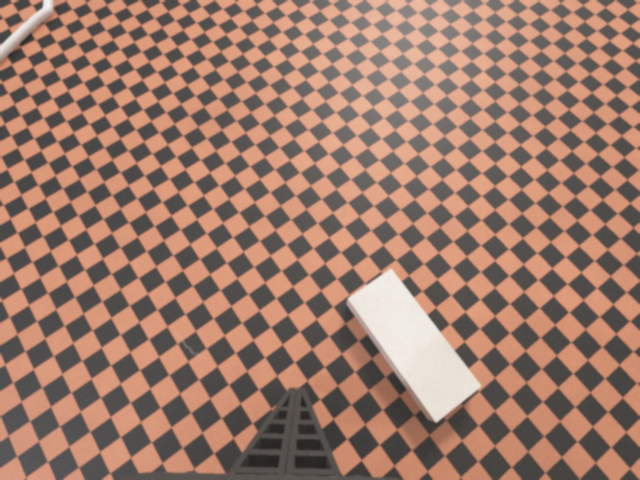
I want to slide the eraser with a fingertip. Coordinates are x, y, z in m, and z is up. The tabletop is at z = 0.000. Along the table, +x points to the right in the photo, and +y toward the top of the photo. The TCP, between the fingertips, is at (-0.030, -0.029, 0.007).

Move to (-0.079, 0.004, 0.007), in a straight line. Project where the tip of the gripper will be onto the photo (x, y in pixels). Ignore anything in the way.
(175, 304)

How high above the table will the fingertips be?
0.007 m

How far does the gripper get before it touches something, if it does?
All the way
